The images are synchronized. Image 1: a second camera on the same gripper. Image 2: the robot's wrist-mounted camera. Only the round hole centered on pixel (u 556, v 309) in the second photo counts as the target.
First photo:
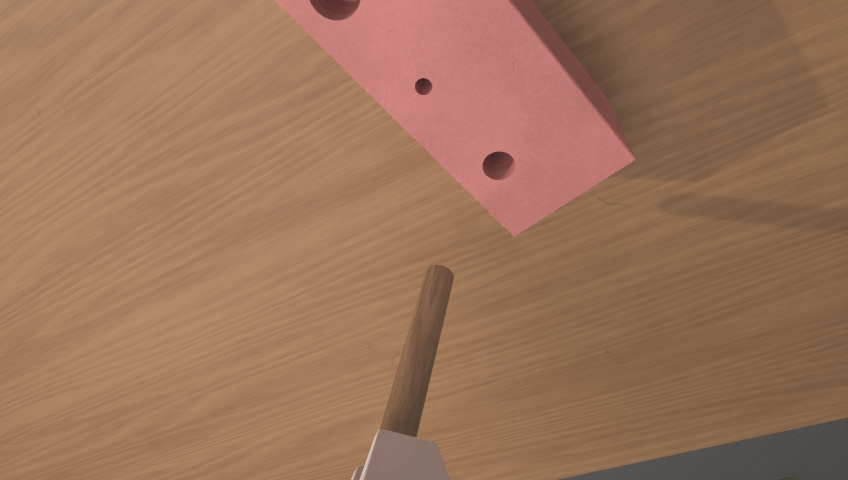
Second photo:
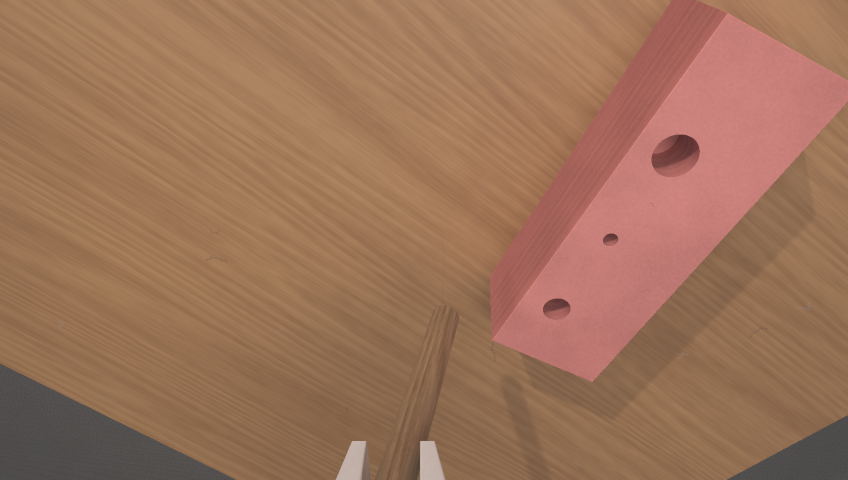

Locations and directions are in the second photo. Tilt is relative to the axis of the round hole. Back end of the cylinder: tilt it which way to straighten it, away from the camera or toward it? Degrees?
Away from the camera, 6°

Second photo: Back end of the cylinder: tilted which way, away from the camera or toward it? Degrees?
Toward the camera, 6°

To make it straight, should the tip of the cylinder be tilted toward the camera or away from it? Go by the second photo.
The tip should be tilted 6° toward the camera.

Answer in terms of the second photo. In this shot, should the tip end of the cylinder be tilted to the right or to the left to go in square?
It should be tilted to the left.

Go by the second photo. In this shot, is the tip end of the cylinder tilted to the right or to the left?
It's tilted to the right.

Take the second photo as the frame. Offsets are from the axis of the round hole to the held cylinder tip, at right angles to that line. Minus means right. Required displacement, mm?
-35 mm

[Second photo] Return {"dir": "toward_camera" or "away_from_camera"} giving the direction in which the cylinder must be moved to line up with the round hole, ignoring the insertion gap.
{"dir": "away_from_camera"}

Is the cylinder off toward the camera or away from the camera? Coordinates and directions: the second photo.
toward the camera

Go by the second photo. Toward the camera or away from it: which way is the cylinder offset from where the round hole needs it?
Toward
